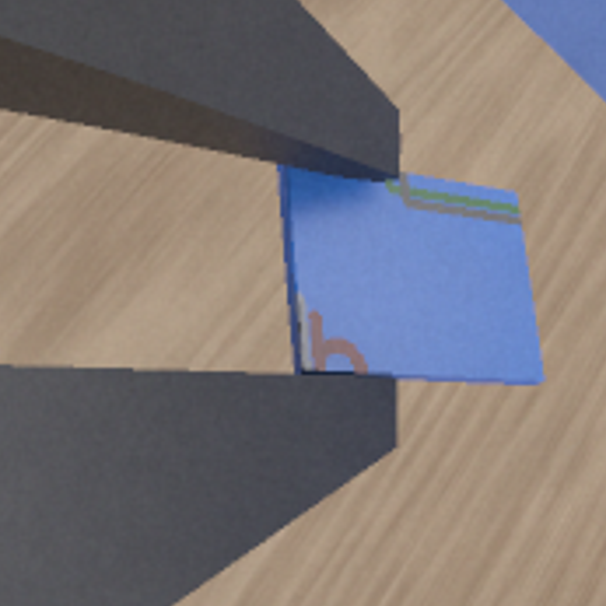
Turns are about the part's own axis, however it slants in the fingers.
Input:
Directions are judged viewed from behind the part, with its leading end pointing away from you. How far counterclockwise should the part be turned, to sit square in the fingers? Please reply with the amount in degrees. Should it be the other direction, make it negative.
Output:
-14.4
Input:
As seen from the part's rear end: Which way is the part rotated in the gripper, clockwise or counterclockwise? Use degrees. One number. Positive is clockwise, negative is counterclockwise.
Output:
-14.4
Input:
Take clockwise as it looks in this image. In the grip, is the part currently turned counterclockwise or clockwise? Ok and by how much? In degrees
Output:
14.4 degrees counterclockwise
